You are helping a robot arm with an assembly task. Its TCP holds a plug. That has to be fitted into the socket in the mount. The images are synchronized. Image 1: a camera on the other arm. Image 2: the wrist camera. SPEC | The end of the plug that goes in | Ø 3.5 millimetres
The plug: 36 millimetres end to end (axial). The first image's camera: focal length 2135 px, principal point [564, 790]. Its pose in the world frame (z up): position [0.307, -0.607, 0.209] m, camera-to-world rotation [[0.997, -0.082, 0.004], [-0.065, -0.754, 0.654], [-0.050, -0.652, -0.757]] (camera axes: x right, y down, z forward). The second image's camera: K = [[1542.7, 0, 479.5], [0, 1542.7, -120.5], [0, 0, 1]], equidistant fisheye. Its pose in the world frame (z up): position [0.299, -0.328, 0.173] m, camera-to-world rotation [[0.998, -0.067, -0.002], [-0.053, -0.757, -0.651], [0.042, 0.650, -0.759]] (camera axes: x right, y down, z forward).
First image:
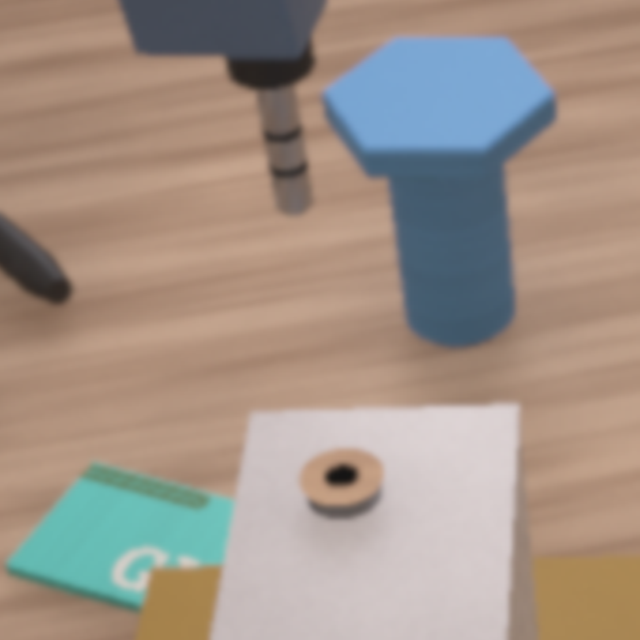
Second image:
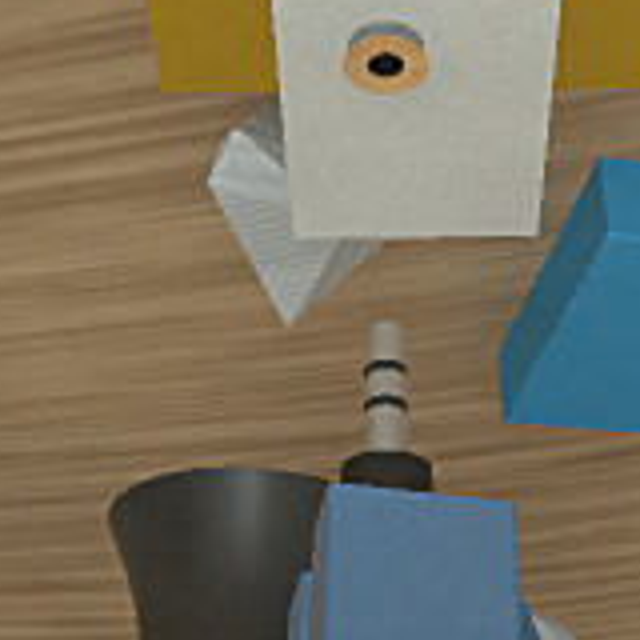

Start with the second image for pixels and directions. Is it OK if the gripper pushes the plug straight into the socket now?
Yes. It's lined up and straight, so guide it straight in.
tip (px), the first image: [295, 208]
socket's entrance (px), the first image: [341, 476]
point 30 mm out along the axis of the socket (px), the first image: [298, 221]
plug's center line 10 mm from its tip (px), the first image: [278, 108]
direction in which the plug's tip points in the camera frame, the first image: [0.05, 0.65, 0.76]
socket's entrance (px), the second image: [385, 65]
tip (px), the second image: [385, 328]
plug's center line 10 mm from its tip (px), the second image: [385, 428]
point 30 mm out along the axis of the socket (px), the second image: [386, 316]
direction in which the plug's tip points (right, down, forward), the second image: [-0.04, -0.65, 0.76]
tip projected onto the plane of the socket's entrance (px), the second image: [384, 64]
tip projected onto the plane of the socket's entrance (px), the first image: [340, 475]

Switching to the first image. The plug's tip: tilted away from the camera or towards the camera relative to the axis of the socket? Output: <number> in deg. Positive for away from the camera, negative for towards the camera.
0
